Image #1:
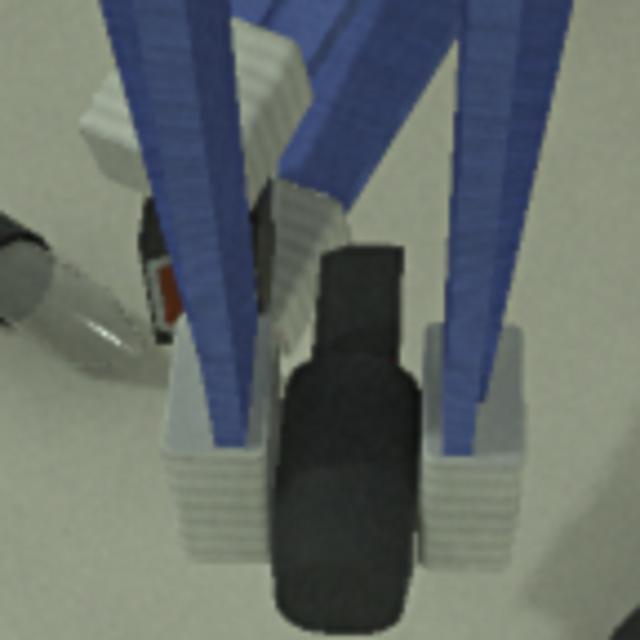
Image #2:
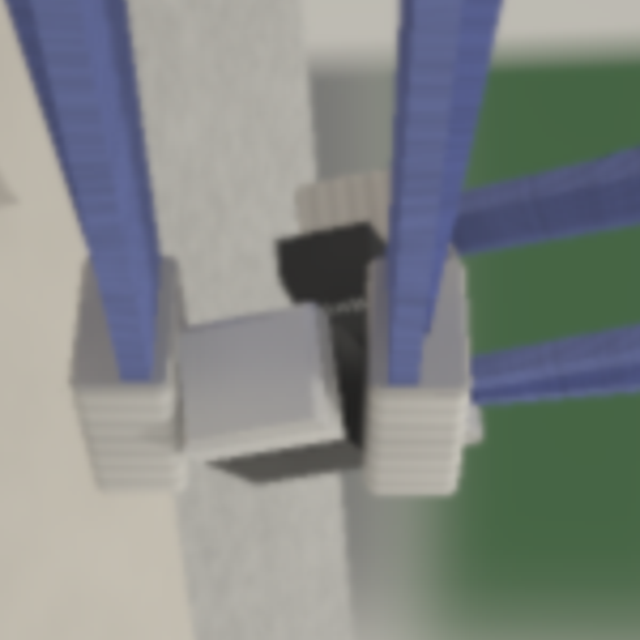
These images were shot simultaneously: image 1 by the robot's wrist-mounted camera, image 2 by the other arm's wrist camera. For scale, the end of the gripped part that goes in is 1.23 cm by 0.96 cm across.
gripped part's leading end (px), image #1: [362, 282]
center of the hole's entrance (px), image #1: [204, 298]
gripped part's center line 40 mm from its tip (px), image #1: [342, 562]
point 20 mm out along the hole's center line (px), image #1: [188, 430]
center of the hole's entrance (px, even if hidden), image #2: [312, 420]
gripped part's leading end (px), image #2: [324, 266]
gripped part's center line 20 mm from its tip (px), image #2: [363, 308]
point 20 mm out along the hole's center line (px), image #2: [351, 445]
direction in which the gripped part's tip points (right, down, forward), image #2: [-0.23, -0.04, -0.97]
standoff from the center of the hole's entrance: 0.3 mm
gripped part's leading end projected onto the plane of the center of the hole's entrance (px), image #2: [324, 265]
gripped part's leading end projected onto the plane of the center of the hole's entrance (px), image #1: [362, 280]
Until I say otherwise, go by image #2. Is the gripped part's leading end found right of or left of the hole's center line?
right
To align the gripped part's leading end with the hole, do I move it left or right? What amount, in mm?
left, 1.4 mm
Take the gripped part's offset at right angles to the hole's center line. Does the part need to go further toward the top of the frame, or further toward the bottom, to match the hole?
Further toward the bottom
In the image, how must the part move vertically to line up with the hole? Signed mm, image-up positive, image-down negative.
-19.3 mm
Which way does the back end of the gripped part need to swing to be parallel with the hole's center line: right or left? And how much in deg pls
left, 1°
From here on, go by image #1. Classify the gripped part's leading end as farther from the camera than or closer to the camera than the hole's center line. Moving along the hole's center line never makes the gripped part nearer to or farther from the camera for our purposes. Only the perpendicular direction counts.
closer
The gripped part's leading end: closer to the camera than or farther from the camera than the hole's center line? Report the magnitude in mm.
closer, 6.1 mm
